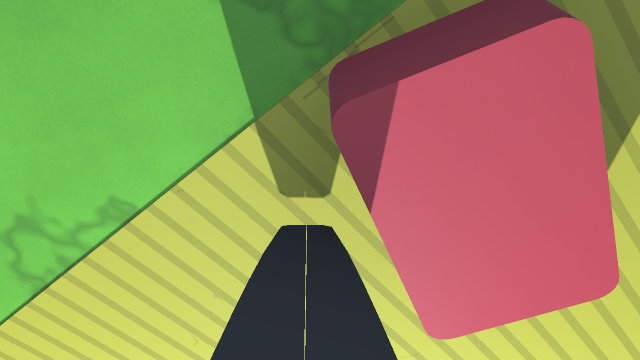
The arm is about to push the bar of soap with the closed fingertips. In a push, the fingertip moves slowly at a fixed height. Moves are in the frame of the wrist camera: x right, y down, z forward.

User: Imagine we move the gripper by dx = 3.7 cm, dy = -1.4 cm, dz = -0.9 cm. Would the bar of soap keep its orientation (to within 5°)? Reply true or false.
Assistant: true

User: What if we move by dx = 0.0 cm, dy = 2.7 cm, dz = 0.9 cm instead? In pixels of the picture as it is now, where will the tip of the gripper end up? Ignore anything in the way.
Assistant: (307, 307)
